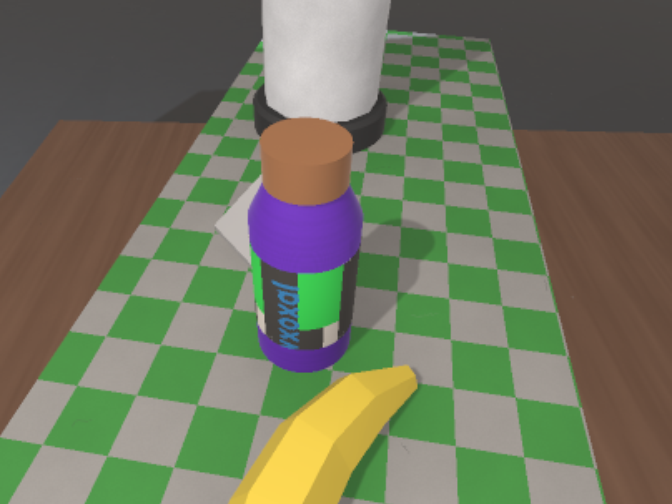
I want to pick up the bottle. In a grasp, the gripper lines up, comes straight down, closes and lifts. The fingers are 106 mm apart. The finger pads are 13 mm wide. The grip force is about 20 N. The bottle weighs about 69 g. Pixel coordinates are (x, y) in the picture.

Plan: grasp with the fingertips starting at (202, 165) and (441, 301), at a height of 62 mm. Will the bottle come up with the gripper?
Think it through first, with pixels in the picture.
Way in: clear.
The fingers overlap it by 31 mm from their tips.
Width at the pads: 38 mm
Once gripped, the pads press on it head-on.
Weight: about 69 g
Center of mass: (305, 263), 2 mm horizontally from the middle of where it's gripped
The pads can hold that.
Answer: Yes
